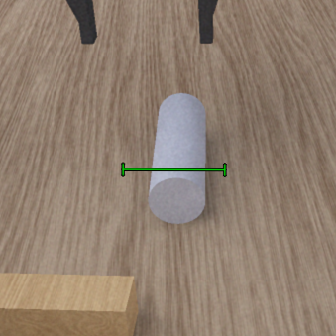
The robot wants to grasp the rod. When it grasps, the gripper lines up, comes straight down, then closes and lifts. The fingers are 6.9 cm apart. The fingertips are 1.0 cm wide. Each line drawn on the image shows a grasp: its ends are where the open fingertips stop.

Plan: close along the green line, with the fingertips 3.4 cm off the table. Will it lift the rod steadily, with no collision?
No.
